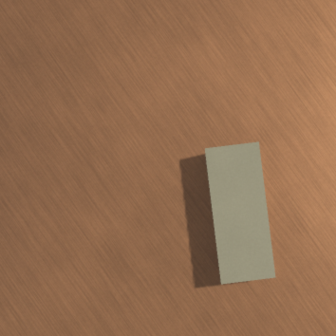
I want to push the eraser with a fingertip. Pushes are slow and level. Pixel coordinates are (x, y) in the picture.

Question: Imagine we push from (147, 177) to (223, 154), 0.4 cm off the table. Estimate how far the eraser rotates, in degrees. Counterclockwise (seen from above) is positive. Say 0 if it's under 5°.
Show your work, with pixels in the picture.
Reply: In the picture, it goes mostly right.
The center of mass is at (240, 213).
The push's line passes above the center of mass.
Pushing right, above the center of mass, turns it clockwise.
Answer: -19
